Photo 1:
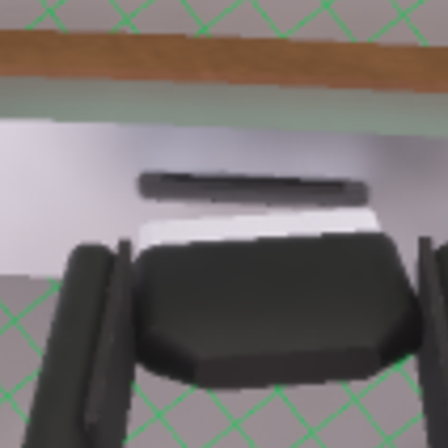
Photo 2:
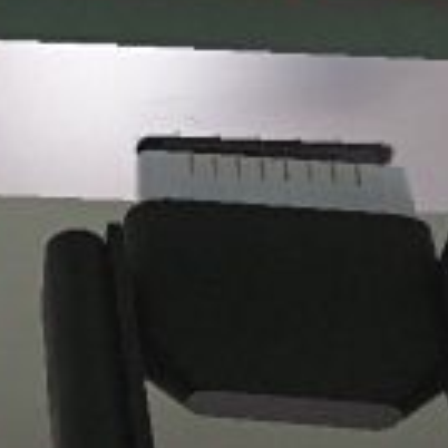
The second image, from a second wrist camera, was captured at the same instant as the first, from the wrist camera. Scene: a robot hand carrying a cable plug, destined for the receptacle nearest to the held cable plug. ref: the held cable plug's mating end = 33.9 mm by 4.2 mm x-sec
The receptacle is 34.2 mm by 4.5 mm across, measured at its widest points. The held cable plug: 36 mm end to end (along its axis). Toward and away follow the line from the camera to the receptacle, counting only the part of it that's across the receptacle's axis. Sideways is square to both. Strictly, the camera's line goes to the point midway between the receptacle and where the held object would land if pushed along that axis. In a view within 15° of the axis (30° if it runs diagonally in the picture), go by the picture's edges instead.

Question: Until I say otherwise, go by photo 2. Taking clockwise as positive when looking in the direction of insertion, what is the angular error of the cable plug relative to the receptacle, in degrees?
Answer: -3°
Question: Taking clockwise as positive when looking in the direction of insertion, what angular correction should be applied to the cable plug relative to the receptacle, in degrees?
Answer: 3°
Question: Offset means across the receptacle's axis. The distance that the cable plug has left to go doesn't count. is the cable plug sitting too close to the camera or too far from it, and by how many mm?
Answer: too close to the camera, 2.9 mm
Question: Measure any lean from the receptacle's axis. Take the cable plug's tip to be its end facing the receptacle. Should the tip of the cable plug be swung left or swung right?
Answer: It should be swung left.
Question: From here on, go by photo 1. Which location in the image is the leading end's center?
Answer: (258, 227)
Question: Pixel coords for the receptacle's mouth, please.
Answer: (252, 189)
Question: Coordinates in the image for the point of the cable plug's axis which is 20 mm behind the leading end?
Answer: (273, 298)
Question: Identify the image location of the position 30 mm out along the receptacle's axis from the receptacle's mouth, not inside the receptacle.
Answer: (251, 302)
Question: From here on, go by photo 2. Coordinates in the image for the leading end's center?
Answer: (269, 168)
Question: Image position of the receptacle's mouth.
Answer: (264, 152)
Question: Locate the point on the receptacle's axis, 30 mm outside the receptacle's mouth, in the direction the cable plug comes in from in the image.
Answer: (308, 329)
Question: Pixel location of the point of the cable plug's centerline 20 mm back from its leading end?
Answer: (281, 290)
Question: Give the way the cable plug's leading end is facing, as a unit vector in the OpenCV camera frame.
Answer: [0.11, -0.74, 0.66]
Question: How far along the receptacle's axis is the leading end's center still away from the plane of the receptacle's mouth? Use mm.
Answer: 6.1 mm
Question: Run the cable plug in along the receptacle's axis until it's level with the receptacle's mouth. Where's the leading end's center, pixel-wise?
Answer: (261, 136)
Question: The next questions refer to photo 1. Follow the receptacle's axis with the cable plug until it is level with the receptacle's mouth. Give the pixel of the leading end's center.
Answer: (258, 206)
